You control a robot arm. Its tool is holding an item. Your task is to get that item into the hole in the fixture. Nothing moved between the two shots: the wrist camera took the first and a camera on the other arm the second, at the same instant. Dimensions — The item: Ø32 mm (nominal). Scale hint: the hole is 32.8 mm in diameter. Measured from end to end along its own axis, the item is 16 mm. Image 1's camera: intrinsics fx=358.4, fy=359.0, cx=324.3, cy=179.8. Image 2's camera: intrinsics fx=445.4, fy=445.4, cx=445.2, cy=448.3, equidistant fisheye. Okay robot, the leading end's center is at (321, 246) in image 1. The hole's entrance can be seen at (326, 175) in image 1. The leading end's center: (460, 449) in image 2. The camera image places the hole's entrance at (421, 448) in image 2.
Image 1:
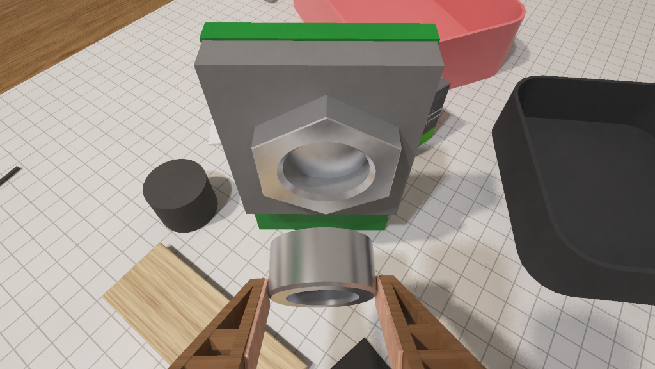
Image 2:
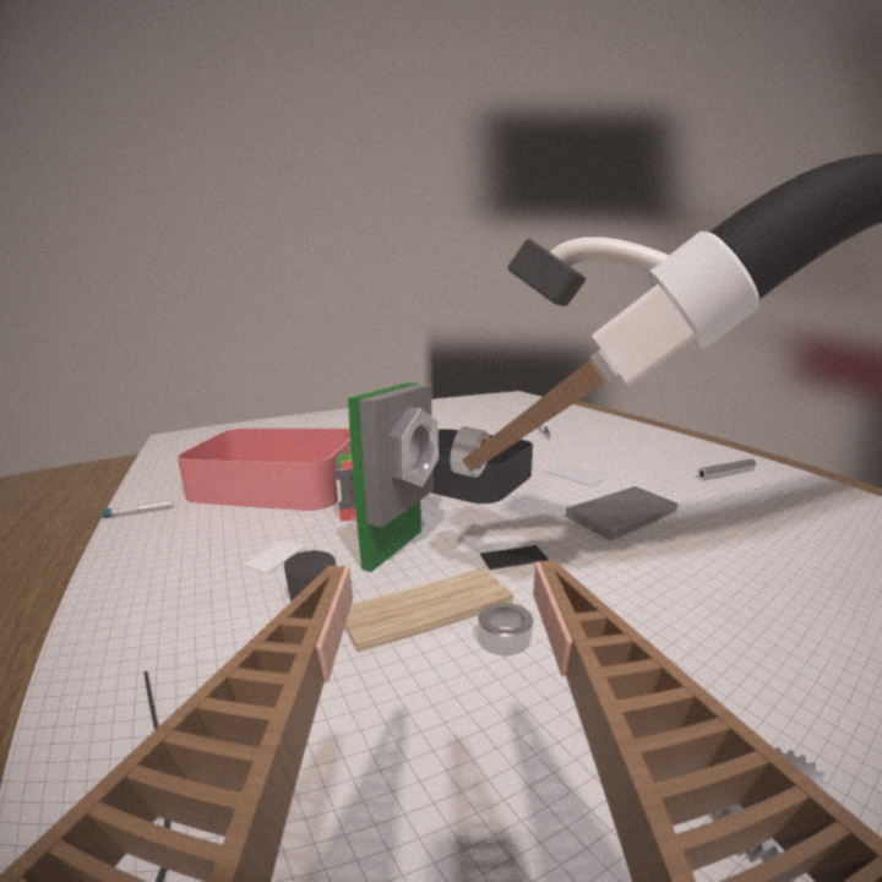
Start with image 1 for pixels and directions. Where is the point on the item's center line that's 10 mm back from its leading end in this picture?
(322, 278)
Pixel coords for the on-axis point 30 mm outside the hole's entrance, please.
(325, 249)
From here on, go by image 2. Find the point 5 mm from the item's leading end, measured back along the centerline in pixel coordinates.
(467, 450)
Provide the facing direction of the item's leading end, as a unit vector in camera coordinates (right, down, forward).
[-0.90, -0.22, 0.37]
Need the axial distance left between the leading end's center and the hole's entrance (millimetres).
31
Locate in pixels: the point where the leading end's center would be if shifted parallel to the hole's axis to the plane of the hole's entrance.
(420, 443)
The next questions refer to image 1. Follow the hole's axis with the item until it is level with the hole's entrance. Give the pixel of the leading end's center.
(322, 168)
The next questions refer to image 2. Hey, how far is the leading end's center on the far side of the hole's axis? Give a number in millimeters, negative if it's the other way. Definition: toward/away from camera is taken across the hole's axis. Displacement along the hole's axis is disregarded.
-3
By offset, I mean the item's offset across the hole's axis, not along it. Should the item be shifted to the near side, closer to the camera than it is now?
No
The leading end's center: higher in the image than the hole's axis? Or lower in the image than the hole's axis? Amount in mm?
3 mm higher
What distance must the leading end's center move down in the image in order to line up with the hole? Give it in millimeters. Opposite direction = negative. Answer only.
3
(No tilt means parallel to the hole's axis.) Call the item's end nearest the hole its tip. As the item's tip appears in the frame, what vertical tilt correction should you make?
Tip tilted down
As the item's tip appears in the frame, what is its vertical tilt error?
Tip tilted up
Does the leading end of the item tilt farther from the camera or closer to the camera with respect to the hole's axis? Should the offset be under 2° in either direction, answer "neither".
closer
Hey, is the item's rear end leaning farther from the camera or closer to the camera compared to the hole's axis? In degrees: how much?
4° farther
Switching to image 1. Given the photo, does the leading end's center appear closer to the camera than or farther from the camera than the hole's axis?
closer
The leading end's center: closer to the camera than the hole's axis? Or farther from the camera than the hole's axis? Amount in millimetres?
4 mm closer
